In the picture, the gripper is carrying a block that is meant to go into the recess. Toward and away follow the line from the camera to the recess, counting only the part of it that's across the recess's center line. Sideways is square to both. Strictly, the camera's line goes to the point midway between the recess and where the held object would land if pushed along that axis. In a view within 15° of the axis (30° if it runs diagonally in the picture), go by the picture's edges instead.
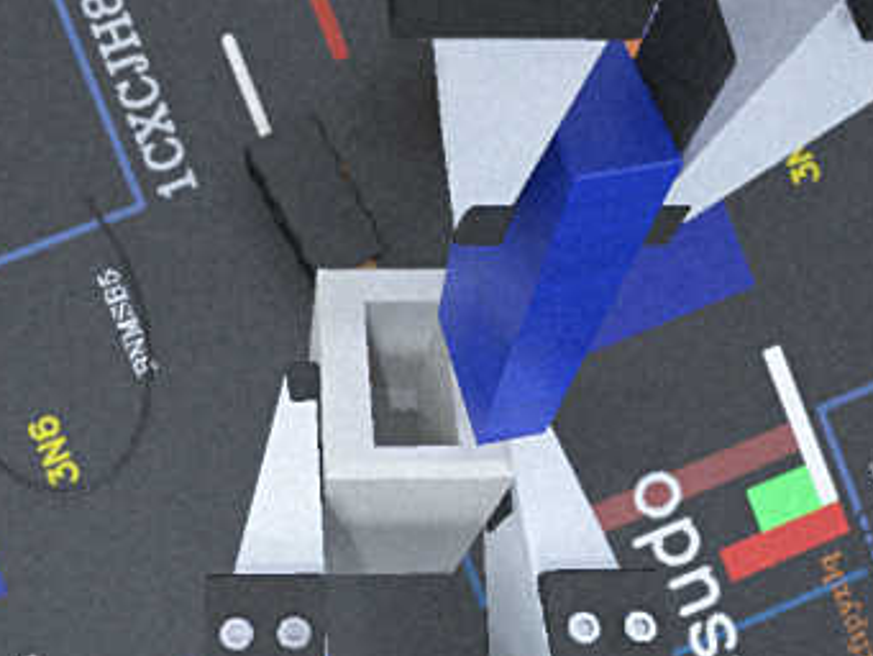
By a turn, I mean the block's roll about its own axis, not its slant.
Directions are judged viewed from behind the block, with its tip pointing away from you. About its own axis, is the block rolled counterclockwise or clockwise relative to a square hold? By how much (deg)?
Counterclockwise, 9°
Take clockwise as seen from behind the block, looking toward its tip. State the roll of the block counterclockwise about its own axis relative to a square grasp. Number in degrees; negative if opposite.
9
